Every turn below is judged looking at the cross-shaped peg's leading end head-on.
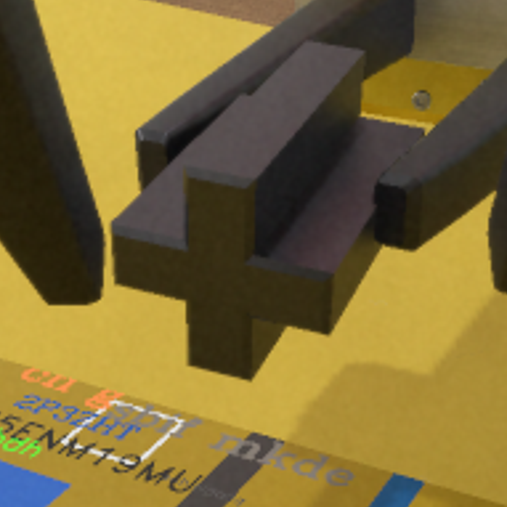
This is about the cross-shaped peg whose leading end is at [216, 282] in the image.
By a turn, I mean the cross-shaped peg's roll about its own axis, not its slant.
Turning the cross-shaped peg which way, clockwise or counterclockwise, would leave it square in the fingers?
counterclockwise
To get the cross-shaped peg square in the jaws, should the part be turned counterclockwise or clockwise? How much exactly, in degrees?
counterclockwise, 4.8 degrees
